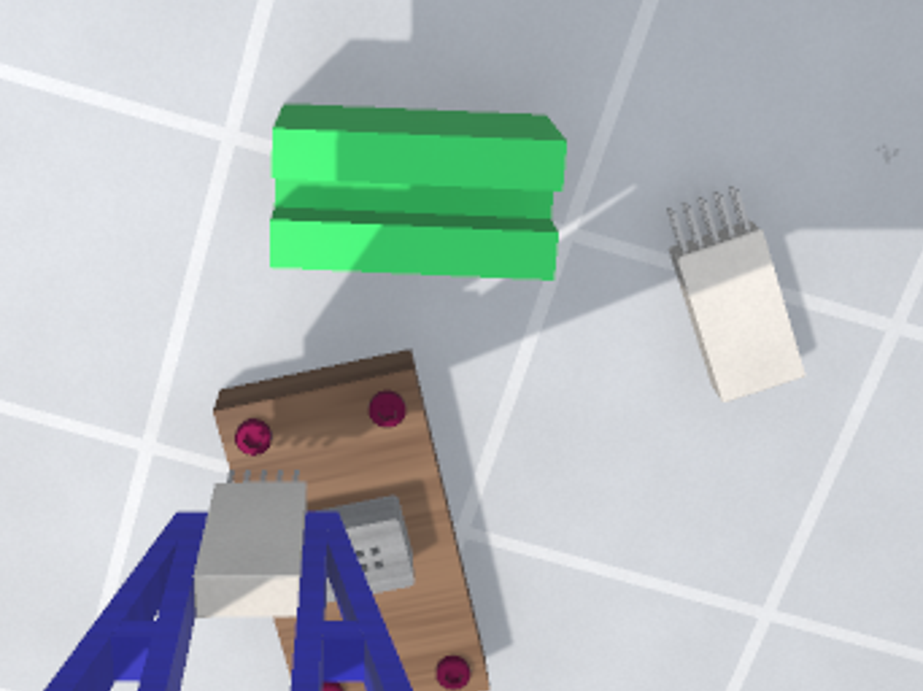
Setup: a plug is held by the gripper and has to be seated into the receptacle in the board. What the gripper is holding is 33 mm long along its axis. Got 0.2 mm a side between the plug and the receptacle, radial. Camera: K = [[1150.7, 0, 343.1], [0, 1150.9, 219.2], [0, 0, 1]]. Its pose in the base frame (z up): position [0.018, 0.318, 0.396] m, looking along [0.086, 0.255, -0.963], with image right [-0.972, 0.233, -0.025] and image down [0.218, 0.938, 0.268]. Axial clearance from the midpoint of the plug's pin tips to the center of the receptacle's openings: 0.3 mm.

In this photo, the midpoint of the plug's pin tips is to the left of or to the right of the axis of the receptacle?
Left
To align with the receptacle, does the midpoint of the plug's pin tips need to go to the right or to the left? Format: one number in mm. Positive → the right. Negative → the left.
14.4
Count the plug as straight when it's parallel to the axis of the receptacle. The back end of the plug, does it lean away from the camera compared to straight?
No
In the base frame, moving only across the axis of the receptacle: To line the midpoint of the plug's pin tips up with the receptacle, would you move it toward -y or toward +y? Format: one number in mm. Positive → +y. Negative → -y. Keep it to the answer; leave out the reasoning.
17.7
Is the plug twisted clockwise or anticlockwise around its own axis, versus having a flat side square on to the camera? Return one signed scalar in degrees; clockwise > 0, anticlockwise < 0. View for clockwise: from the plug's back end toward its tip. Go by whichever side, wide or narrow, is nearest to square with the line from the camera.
-9
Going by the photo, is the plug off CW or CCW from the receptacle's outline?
It's off 13° CW.
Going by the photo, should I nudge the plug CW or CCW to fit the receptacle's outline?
Nudge it 13° CCW.
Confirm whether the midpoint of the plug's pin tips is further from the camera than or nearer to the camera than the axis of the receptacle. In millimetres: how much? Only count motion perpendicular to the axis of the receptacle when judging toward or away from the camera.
13.7 mm nearer
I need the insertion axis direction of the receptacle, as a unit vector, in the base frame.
[0.00, 0.00, -1.00]
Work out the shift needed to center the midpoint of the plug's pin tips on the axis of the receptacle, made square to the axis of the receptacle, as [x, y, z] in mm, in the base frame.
[-9.0, 17.7, 0.0]
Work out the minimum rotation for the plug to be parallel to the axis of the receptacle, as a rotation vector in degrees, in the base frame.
[-1, 2, 0]
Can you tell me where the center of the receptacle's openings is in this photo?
(346, 564)
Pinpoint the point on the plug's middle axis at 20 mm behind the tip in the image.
(254, 545)
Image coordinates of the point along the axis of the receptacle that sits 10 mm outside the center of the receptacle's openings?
(344, 600)
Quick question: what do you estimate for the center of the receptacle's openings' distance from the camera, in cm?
19.3 cm
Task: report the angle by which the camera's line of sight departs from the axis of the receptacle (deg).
32
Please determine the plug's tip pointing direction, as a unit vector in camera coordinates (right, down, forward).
[0.00, -0.24, 0.97]
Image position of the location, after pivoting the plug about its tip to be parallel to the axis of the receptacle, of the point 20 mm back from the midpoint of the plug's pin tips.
(251, 548)
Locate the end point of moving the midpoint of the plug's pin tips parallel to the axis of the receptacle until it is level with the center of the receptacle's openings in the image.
(264, 478)
